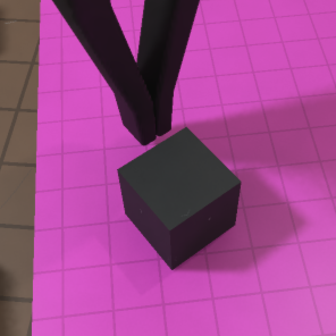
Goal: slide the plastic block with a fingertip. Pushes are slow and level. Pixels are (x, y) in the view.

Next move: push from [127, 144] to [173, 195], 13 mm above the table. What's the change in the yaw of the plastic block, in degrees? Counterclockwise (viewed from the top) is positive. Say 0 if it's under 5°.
0
